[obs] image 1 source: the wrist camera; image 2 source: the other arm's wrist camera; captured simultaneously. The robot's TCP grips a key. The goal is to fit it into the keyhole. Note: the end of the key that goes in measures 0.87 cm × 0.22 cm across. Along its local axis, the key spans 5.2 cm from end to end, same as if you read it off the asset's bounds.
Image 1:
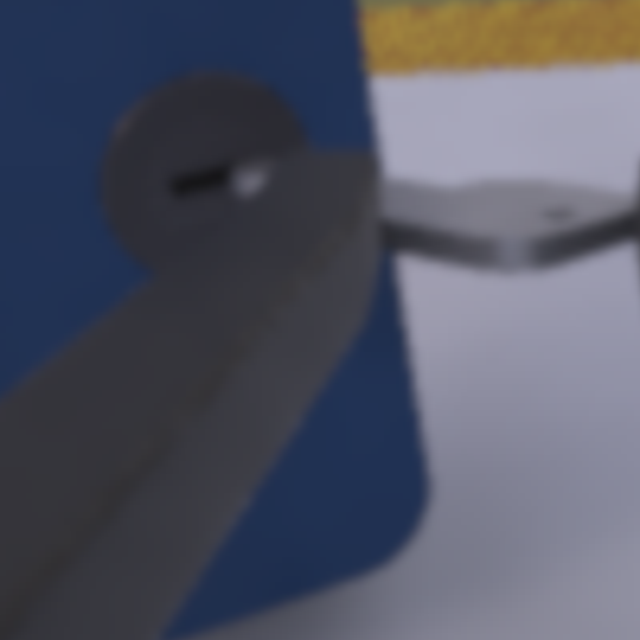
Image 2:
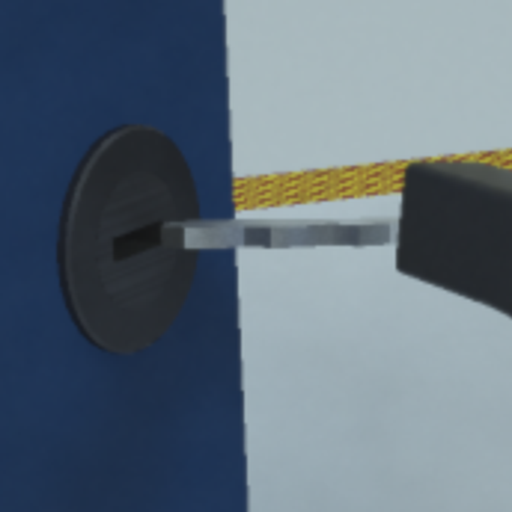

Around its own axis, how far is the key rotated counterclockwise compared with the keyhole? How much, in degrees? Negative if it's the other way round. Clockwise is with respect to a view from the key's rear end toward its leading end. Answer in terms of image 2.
-8
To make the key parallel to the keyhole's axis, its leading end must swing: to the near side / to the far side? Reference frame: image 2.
Far side
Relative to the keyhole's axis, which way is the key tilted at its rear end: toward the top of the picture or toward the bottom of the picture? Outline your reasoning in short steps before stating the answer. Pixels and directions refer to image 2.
Leading end at (163, 234)
20 mm back along its center line: (349, 232)
If it were straight, that would be at (323, 252)
The difference has a component of 23.3 px toward the top of the picture
At about 9.72 px/mm, that's 23.3 / 9.72 = 2.4 mm
Its rear end leans asin(2.4 / 20) = 7° that way, so its leading end points toward the bottom of the picture
=> Up
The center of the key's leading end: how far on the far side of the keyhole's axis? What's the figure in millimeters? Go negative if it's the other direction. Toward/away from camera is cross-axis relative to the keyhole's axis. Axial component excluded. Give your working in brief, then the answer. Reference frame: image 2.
Image 2: leading end at (163, 234), keyhole at (138, 241)
Image 1: leading end at (243, 173), keyhole at (210, 178)
Let g be the gap along the axis, d the offset away from image 2's camera, and s the offset downward in image 2
s ≈ -1.0 mm
In image 2 it looks 2.6 mm out along the axis: 0.81 g + 0.58 d = 2.6
In image 1 it looks 3.0 mm across the axis (right is positive): 0.65 d - 0.76 s = 3.0
Solving: g = 0.7 mm, d = 3.4 mm
=> 3.4
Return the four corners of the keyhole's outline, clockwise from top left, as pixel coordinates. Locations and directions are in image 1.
(168, 177), (247, 158), (251, 180), (172, 200)
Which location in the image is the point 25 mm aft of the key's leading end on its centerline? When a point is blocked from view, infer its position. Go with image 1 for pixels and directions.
(396, 201)
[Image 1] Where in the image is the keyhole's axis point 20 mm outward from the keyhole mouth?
(256, 225)
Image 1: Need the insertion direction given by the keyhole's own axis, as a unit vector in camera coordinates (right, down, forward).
[-0.40, -0.11, 0.91]
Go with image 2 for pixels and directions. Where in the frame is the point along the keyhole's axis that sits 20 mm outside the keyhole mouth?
(298, 259)
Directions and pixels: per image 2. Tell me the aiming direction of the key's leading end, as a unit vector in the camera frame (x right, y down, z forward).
[-0.98, -0.02, 0.17]
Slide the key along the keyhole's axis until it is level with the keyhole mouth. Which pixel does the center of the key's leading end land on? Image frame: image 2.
(158, 234)
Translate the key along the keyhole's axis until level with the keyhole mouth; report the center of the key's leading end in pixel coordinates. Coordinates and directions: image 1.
(241, 171)
